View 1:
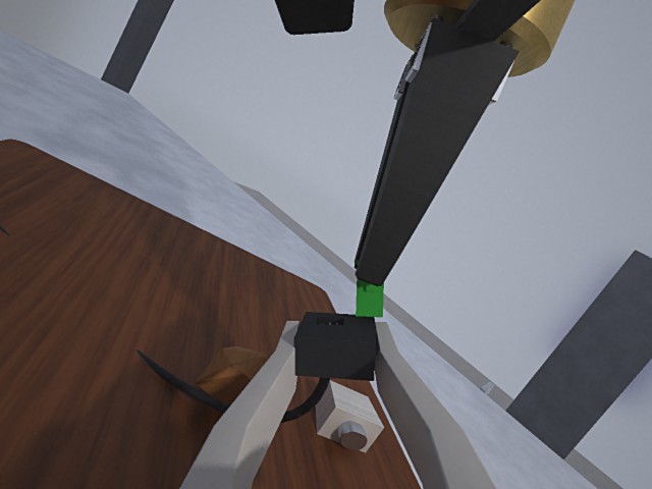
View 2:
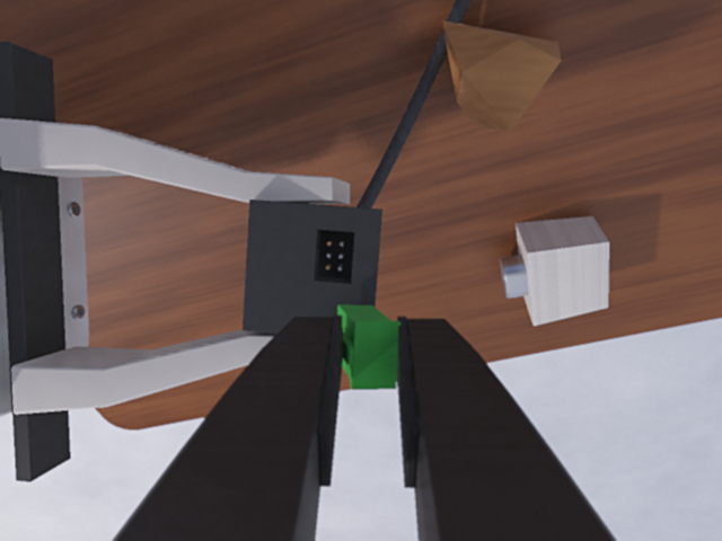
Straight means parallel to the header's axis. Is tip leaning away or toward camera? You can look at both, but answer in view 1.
toward
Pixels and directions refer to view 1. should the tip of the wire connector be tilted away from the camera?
yes
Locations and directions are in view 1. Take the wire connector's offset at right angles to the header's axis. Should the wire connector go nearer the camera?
Yes
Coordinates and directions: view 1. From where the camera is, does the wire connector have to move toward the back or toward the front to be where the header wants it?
front
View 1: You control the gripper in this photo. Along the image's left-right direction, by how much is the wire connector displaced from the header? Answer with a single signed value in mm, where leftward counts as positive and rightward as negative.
-17.4 mm
